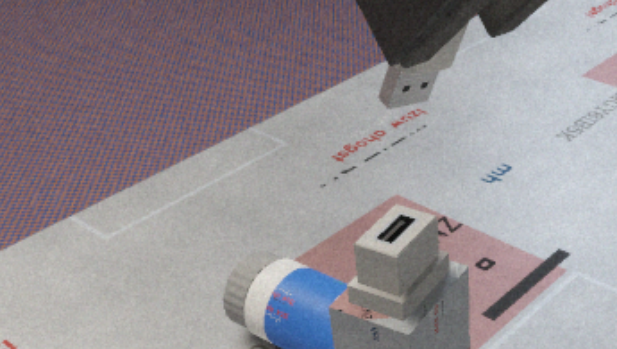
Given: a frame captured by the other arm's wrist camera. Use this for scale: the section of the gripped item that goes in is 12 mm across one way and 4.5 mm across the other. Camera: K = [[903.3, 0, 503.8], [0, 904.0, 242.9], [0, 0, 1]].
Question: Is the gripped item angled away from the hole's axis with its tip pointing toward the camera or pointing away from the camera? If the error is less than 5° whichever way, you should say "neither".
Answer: away
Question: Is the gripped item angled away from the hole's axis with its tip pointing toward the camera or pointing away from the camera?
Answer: away
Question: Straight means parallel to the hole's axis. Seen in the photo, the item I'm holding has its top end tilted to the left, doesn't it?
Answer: No
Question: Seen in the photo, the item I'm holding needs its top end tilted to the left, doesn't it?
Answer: Yes
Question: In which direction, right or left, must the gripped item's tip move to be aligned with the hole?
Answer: left
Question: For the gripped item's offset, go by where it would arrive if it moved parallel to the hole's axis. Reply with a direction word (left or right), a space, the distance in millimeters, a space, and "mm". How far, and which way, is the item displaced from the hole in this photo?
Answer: right 3.8 mm
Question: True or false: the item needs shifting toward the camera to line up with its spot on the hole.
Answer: False
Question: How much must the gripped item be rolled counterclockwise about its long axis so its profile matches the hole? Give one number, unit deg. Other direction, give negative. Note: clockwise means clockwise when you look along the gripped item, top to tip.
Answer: 22
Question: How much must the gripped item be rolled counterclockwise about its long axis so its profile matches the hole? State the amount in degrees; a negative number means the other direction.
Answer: 22
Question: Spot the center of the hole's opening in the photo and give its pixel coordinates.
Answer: x=396, y=228
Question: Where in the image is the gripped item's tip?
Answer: x=402, y=99
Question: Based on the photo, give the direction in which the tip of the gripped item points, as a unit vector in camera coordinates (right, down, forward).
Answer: [-0.35, 0.67, 0.66]
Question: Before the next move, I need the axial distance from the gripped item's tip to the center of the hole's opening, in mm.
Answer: 37.9
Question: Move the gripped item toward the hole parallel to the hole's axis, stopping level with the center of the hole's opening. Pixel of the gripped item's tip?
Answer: x=411, y=232
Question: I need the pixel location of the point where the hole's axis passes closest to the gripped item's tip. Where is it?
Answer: x=386, y=97
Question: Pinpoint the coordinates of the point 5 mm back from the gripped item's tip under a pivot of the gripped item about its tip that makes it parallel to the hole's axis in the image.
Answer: x=401, y=80
